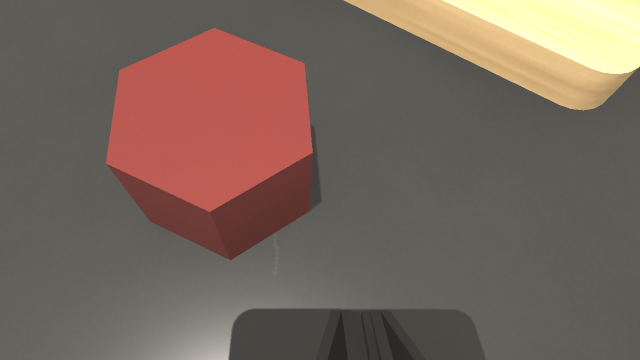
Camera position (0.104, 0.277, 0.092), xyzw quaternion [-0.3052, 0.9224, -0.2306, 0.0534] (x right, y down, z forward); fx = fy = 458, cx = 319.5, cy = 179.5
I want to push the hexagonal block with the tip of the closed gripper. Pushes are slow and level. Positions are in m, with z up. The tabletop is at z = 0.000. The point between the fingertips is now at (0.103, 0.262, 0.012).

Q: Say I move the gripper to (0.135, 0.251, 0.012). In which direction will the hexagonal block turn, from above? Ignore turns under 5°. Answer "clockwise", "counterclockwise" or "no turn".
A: no turn
